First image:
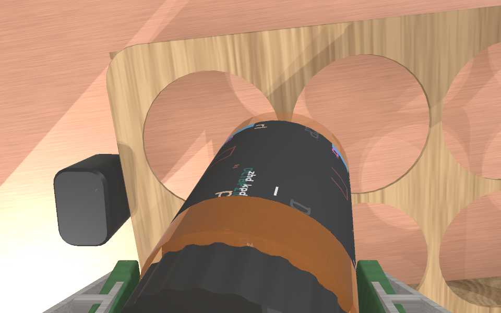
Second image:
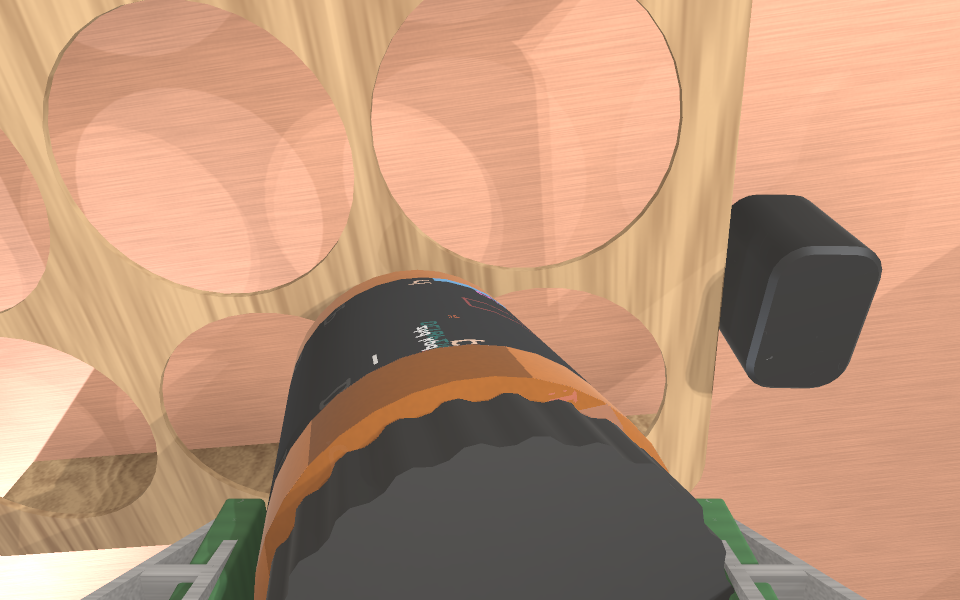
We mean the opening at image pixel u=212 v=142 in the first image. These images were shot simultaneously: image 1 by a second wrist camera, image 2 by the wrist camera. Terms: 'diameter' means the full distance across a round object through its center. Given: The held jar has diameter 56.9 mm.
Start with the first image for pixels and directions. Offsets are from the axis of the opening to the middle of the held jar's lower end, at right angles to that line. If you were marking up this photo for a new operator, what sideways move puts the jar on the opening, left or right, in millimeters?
Left, 32.5 mm
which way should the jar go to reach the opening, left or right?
left
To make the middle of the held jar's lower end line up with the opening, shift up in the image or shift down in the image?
Up
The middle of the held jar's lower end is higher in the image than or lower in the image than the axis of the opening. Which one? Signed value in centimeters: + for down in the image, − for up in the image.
1.11
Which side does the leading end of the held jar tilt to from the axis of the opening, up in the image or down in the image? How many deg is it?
16° up
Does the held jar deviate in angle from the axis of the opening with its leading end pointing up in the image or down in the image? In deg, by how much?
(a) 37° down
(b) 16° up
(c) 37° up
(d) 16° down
b
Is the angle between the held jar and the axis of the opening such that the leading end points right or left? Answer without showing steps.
Right
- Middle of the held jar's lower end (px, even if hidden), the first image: x=282, y=170
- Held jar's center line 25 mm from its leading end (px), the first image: x=273, y=202
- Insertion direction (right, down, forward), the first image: [0.00, -0.21, 0.98]
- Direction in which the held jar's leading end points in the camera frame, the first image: [0.22, -0.47, 0.86]
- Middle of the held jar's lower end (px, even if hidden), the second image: x=414, y=384
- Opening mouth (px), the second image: x=542, y=395
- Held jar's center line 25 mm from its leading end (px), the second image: x=429, y=426
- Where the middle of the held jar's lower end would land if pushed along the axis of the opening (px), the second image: x=417, y=361
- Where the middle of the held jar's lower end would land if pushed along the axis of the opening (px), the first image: x=280, y=165
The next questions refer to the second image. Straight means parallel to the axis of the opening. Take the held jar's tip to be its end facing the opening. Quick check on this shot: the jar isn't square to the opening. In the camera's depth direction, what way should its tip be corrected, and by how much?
Toward the camera, 17°
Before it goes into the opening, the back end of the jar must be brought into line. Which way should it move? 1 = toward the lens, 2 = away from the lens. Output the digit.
2
